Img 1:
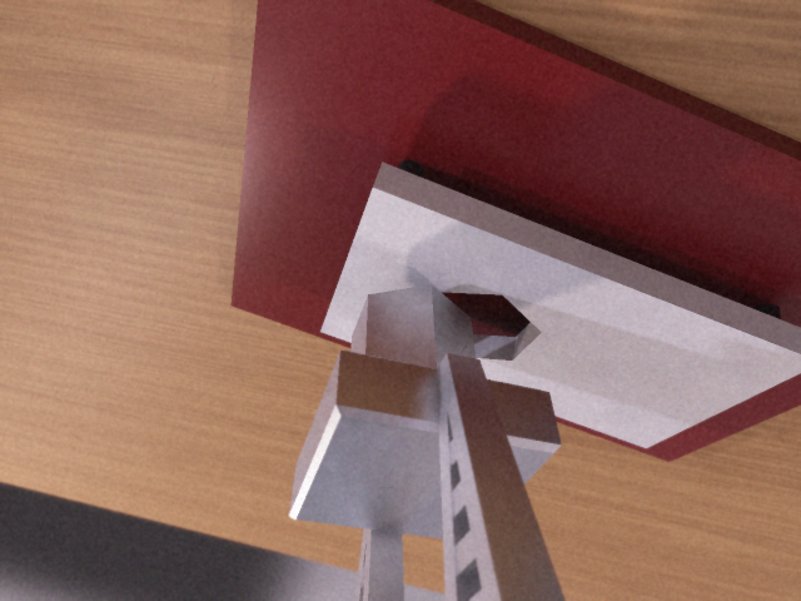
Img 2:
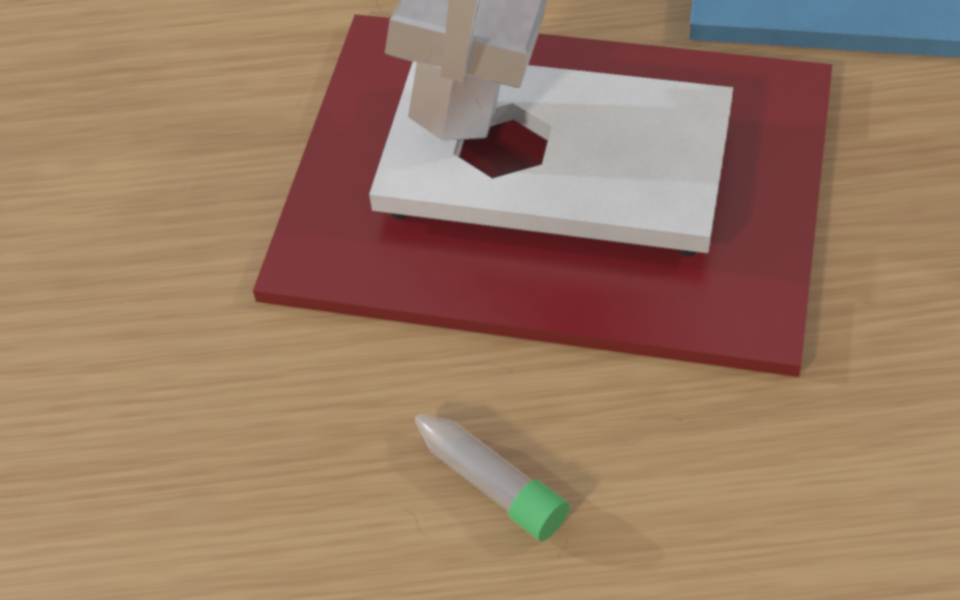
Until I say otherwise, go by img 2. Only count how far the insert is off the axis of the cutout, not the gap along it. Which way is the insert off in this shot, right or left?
It's off to the left.
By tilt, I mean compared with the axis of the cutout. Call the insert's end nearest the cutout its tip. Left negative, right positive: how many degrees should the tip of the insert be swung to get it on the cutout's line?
13°
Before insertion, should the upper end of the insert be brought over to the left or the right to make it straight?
left
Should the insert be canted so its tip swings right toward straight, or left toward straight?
Right
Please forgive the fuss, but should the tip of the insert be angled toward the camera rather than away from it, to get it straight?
No
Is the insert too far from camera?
Yes
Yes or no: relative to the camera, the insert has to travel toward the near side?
Yes
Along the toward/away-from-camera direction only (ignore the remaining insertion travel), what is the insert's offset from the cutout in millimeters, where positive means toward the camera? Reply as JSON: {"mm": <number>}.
{"mm": -5}
